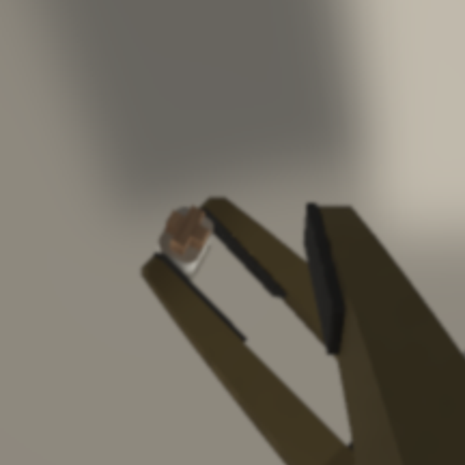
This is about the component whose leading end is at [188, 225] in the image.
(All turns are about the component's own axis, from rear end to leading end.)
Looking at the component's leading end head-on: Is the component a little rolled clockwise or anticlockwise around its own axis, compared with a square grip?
anticlockwise
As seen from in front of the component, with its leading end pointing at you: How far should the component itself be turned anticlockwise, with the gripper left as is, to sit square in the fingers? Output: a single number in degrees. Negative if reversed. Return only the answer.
-14
